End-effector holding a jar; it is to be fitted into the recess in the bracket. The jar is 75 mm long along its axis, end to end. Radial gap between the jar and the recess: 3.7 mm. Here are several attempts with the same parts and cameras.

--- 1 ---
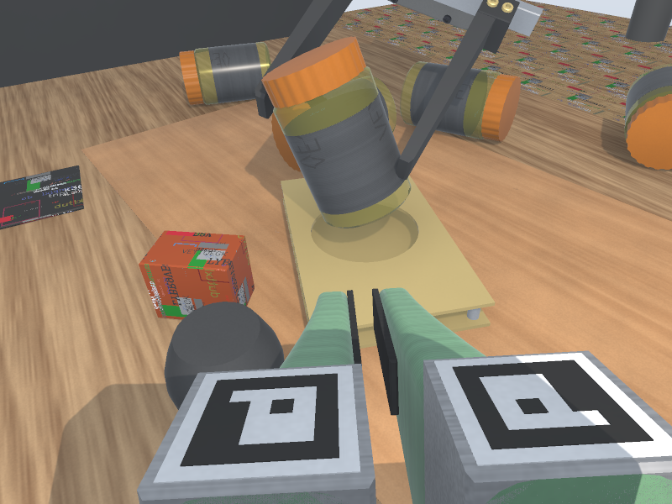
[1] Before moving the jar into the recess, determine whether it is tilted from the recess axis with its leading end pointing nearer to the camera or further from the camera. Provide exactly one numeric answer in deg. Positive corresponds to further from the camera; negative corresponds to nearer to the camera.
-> -5

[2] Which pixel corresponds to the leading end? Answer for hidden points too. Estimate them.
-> [367, 203]

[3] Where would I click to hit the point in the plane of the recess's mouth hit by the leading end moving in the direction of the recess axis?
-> [367, 219]

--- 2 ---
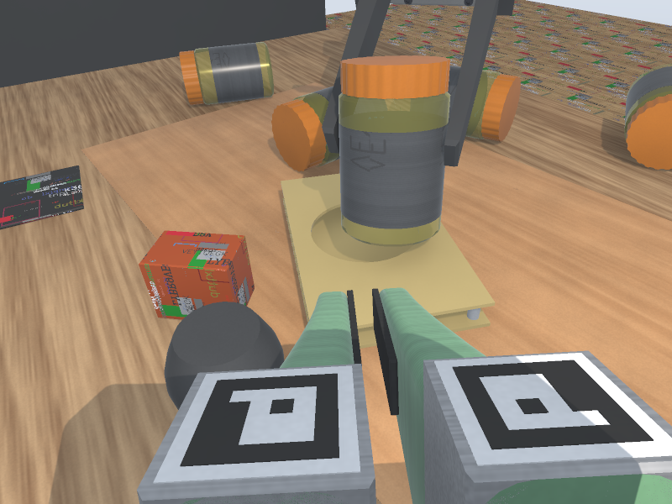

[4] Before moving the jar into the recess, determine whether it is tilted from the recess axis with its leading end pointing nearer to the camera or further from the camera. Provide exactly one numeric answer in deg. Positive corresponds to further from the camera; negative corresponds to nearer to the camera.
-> -11

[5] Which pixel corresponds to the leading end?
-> [390, 227]

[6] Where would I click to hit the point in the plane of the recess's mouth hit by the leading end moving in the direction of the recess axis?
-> [389, 239]

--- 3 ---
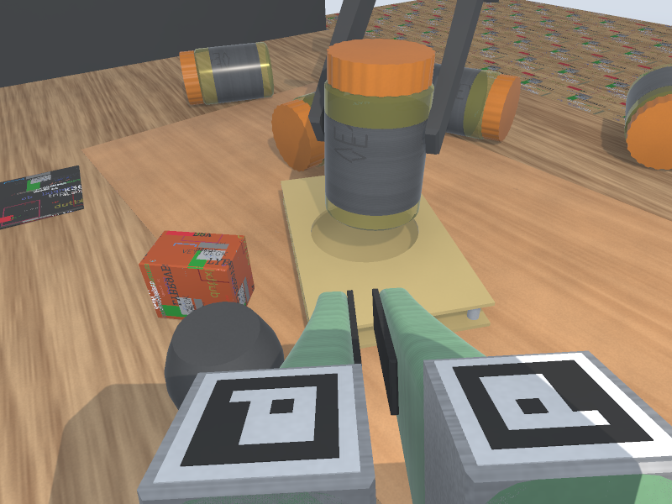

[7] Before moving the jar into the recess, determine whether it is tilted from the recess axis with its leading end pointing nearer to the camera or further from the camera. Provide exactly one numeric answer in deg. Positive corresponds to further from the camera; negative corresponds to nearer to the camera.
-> -2

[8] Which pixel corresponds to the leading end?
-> [371, 207]

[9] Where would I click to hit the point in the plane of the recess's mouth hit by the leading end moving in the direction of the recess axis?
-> [371, 222]

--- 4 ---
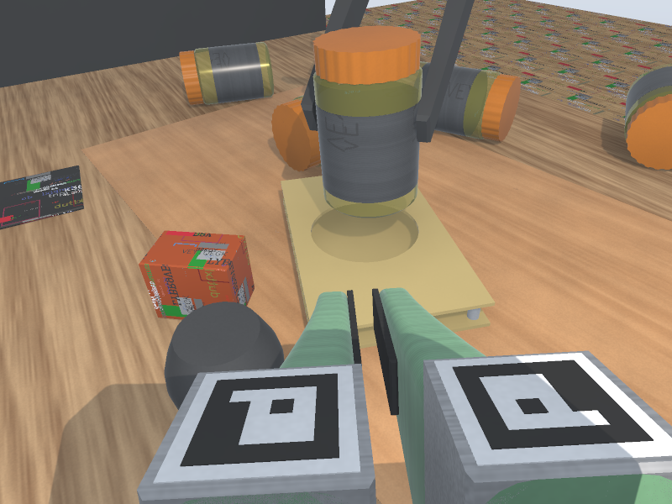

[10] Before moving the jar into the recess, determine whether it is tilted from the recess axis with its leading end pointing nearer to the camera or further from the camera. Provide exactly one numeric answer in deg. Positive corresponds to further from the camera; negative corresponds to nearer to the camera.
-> 0

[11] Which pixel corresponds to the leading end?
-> [370, 195]

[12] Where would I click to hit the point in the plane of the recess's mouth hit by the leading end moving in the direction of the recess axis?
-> [370, 216]

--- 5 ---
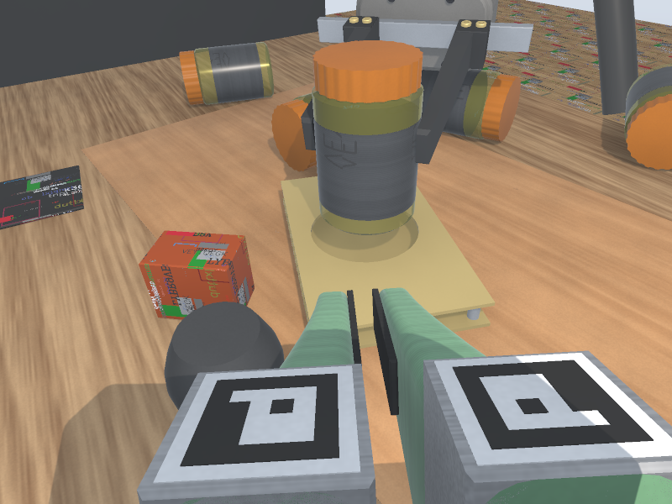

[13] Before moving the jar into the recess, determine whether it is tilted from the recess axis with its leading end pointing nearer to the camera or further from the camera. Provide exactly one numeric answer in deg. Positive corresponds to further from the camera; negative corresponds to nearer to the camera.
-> 0

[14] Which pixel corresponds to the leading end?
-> [366, 210]

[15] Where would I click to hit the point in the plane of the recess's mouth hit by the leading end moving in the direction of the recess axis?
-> [366, 224]

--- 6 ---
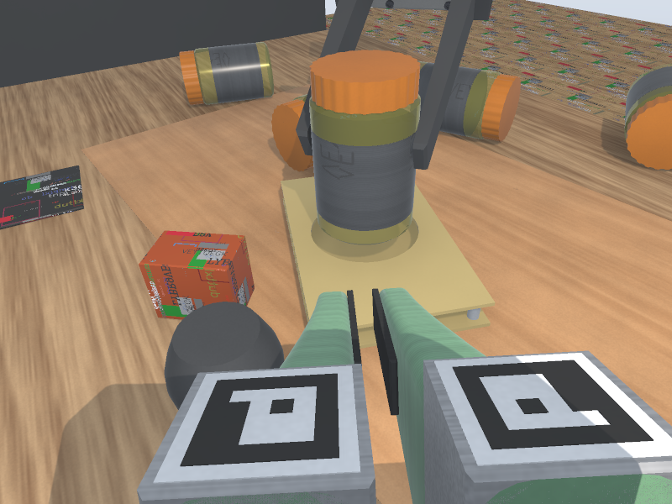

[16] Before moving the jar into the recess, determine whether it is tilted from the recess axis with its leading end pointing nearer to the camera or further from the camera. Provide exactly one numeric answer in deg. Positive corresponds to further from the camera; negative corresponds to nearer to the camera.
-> 0

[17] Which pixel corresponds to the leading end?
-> [364, 219]

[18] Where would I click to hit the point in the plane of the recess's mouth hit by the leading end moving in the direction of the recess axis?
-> [364, 228]

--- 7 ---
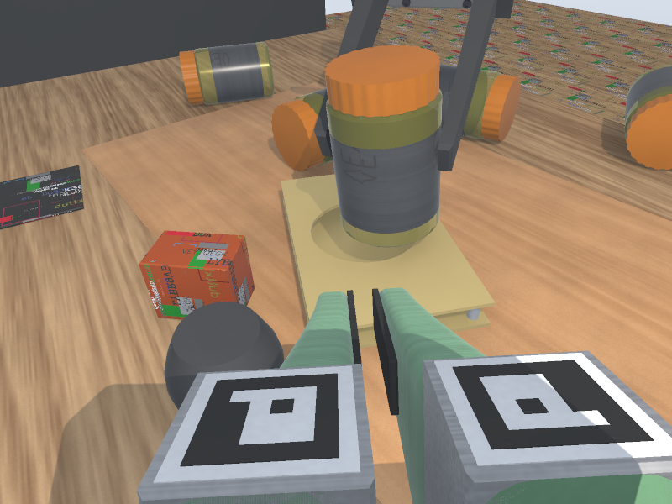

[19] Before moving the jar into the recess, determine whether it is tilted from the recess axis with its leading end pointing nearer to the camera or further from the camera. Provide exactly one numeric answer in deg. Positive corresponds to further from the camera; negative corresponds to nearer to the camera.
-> 2

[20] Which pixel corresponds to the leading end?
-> [389, 219]

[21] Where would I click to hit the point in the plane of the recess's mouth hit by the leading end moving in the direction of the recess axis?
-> [389, 233]

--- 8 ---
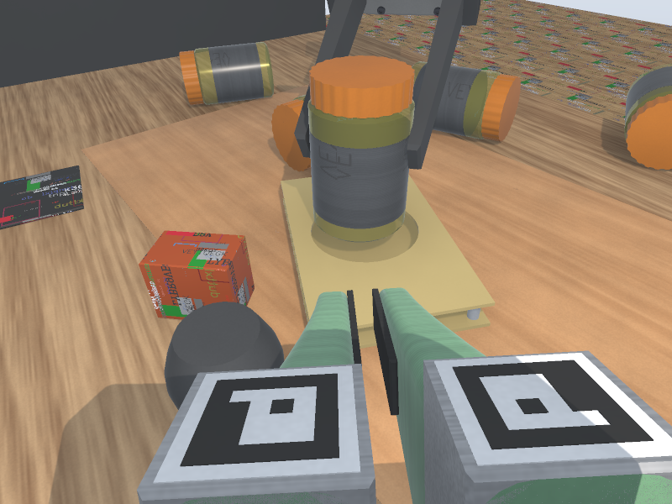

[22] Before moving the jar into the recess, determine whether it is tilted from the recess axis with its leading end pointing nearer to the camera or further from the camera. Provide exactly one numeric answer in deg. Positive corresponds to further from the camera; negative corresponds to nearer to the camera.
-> 0

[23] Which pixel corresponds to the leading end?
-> [358, 217]

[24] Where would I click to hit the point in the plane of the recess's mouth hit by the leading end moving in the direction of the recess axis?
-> [358, 219]
